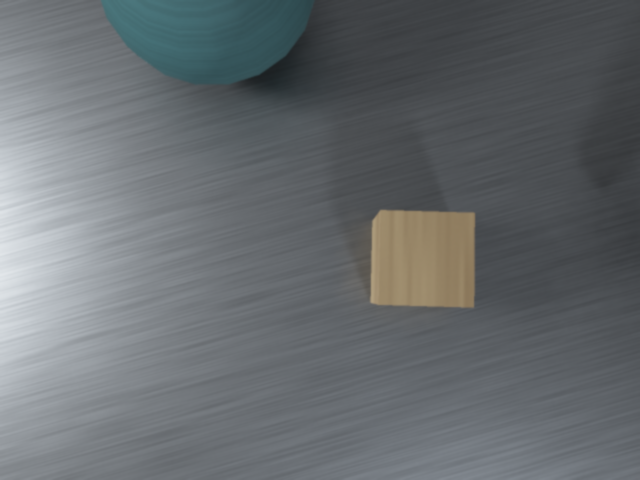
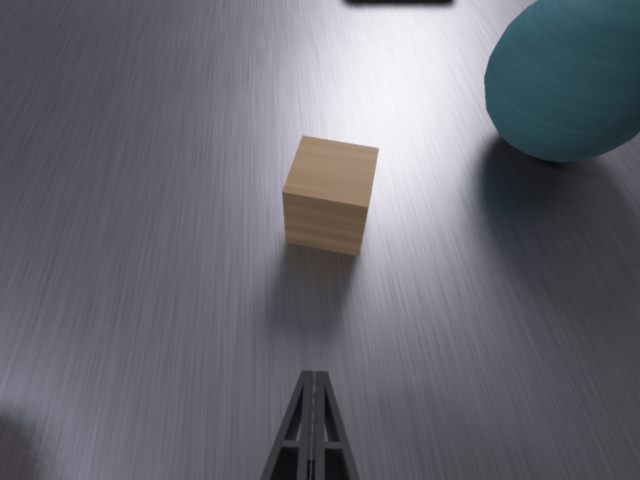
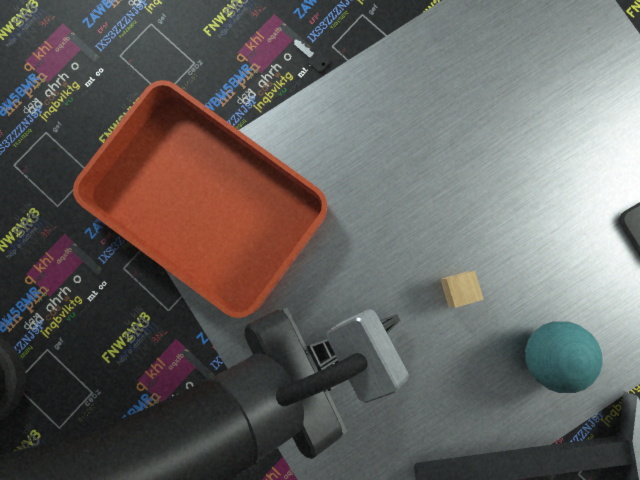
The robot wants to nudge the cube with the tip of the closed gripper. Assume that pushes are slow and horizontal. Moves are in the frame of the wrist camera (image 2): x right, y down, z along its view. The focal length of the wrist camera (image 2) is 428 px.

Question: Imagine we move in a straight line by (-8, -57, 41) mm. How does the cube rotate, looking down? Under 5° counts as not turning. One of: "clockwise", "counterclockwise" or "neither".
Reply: clockwise

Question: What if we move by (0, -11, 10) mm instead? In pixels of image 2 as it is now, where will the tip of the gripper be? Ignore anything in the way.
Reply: (314, 335)

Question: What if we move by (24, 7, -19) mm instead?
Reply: (423, 448)

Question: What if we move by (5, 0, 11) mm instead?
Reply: (331, 372)

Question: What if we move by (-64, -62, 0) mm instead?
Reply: (69, 148)

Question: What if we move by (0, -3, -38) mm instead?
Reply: (311, 438)

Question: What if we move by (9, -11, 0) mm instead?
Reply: (347, 344)
